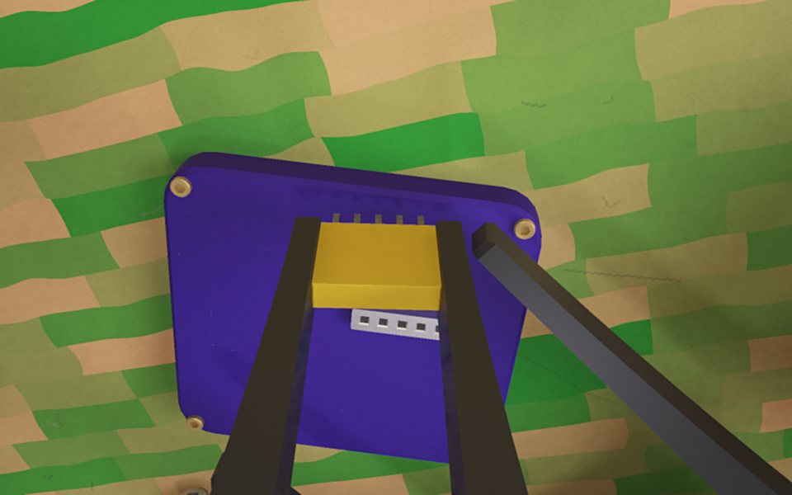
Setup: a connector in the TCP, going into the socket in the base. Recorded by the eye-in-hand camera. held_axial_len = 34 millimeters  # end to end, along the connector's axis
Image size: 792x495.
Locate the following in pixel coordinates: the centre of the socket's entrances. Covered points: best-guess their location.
(401, 325)

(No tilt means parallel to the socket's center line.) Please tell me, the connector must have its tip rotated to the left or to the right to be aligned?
To the right.

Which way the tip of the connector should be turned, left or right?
It should be turned to the right.

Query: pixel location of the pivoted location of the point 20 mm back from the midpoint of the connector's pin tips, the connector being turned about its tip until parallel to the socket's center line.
(369, 260)

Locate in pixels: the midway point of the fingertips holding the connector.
(378, 239)

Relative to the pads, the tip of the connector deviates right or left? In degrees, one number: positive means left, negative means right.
0

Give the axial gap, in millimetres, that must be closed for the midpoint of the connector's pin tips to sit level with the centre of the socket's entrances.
1.1 mm

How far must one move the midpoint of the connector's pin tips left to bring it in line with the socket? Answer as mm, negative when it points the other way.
-10.1

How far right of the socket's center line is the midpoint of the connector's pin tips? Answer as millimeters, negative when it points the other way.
-10.1

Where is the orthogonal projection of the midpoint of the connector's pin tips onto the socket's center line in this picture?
(401, 327)

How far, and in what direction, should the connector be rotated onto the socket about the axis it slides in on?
3 degrees clockwise

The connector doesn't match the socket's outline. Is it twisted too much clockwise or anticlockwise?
anticlockwise

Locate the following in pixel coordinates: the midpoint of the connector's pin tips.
(378, 217)

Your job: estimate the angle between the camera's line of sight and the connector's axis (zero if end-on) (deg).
30

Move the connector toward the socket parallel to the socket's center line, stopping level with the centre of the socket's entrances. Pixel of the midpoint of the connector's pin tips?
(378, 215)

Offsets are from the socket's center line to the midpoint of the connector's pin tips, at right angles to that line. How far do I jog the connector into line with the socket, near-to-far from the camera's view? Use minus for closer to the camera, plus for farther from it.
+32.2 mm

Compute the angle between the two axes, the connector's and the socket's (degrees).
5
